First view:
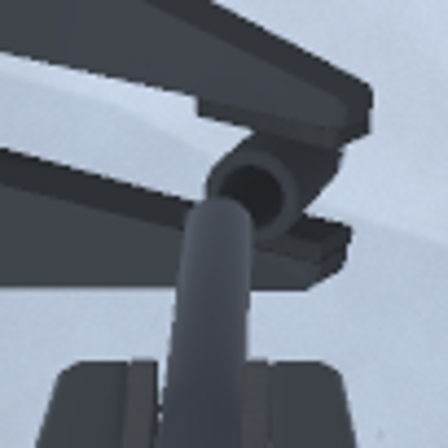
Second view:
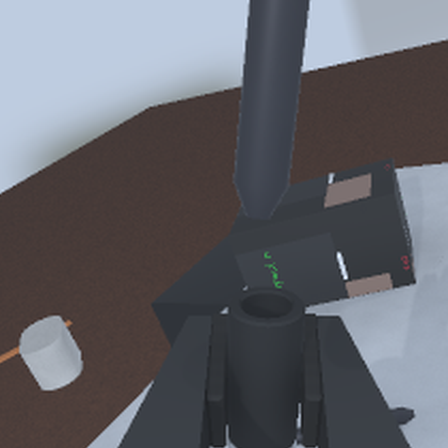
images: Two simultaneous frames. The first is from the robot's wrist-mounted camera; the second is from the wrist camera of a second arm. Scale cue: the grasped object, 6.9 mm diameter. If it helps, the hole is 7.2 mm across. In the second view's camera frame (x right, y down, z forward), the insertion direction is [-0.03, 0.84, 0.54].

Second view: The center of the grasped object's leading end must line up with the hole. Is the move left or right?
Right

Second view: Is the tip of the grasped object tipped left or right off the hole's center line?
Left

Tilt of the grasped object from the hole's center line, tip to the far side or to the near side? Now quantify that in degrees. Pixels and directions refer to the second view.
13.7° to the near side

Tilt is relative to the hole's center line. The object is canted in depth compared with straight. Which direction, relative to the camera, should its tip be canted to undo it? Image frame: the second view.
Away from the camera
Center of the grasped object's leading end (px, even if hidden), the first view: (220, 213)
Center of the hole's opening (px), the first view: (250, 198)
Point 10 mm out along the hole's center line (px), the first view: (227, 221)
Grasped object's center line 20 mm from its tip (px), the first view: (213, 290)
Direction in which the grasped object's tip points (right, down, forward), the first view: [0.00, -0.44, 0.90]
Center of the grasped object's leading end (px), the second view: (257, 217)
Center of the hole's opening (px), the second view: (266, 303)
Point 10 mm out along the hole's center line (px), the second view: (268, 236)
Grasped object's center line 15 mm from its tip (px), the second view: (270, 92)
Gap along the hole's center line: 12.8 mm
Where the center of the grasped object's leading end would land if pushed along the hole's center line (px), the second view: (255, 304)
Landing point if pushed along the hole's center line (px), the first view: (250, 185)
